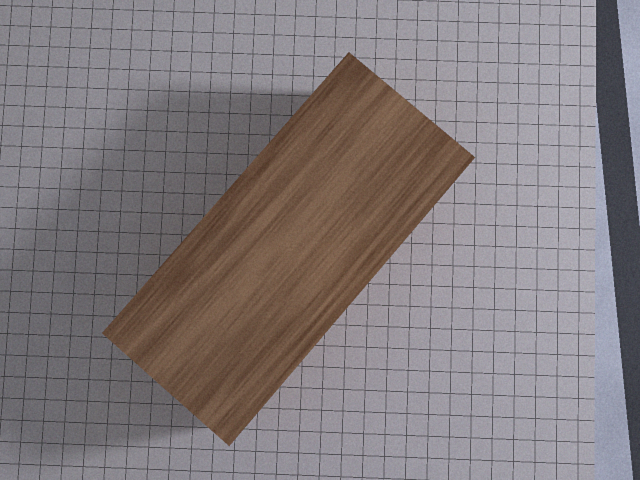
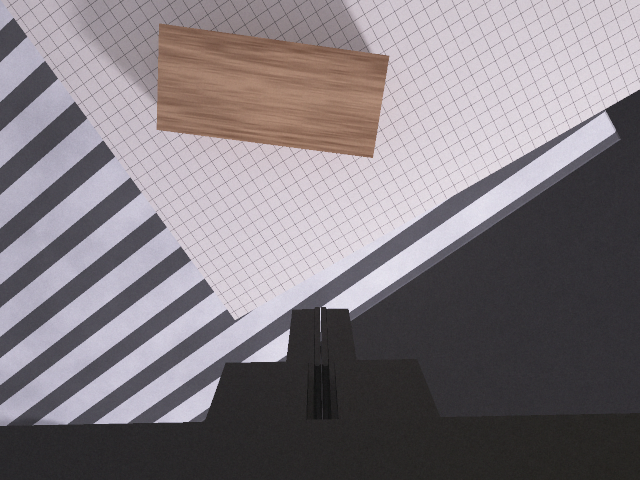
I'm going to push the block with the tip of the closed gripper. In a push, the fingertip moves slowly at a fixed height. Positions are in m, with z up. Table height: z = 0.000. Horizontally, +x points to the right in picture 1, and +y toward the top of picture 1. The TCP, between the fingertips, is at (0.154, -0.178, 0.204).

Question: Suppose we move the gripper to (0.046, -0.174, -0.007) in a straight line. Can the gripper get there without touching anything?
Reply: No
